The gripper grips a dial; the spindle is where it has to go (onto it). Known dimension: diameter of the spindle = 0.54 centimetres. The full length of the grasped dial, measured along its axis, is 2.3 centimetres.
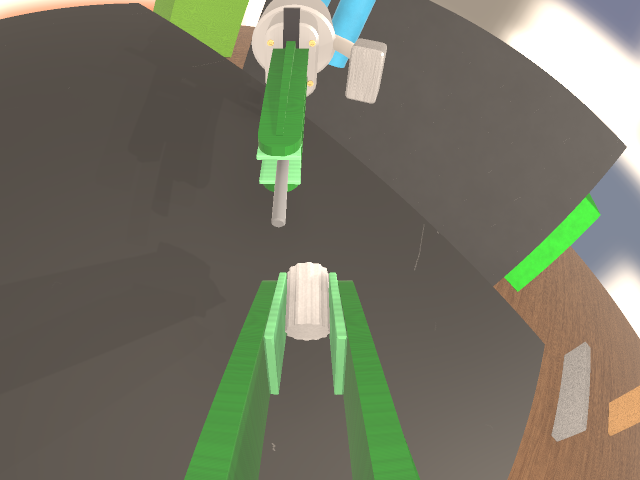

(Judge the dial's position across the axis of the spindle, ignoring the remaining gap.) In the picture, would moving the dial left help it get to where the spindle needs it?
Yes
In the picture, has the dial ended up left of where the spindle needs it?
No
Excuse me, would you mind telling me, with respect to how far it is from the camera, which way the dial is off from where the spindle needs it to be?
Too far from the camera
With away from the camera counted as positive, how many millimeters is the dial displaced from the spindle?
5 mm
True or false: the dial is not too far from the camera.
False
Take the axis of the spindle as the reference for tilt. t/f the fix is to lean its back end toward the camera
false
